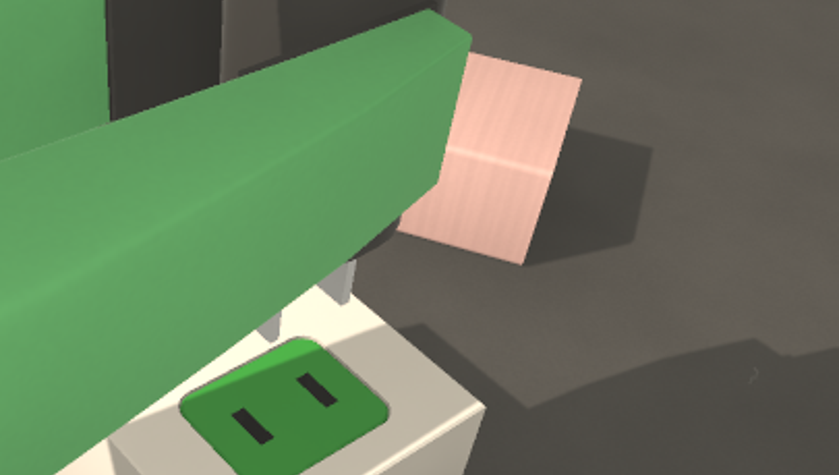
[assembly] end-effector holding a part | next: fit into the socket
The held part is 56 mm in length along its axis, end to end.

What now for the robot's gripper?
It's lined up and straight, so guide it straight in.
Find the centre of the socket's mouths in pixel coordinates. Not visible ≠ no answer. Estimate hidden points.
[285, 407]
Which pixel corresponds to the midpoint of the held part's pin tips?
[295, 311]
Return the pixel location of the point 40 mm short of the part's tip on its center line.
[329, 44]
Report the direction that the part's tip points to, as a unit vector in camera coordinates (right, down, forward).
[-0.05, 0.65, 0.76]
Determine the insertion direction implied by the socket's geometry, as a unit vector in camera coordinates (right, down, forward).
[-0.05, 0.65, 0.76]
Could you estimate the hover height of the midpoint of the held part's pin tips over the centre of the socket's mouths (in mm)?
20 mm
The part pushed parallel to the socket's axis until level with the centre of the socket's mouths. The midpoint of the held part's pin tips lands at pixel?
[283, 405]
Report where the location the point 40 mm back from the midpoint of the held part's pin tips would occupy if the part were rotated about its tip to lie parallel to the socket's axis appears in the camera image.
[329, 43]
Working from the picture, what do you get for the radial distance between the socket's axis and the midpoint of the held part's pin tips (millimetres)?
0 mm
